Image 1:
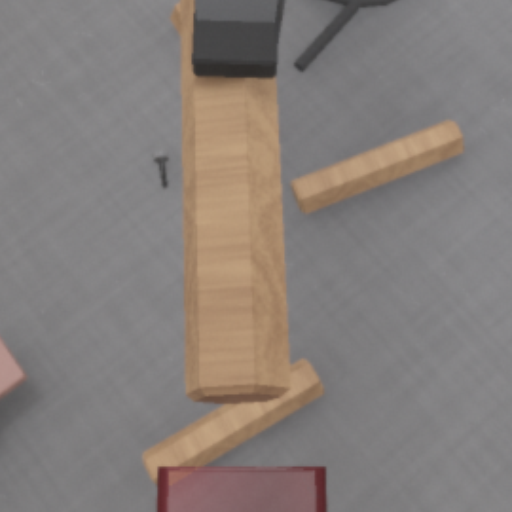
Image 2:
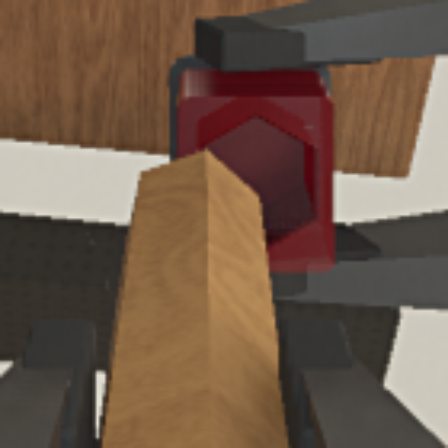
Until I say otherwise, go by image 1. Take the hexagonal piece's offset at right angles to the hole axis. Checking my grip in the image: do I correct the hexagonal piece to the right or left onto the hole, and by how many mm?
Right, 0.7 mm

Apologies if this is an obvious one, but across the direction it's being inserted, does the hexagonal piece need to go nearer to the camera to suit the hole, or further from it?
nearer

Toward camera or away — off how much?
8.5 mm away from the camera.

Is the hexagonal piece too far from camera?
Yes

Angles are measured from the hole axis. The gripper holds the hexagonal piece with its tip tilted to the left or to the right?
The tip is tilted to the right.
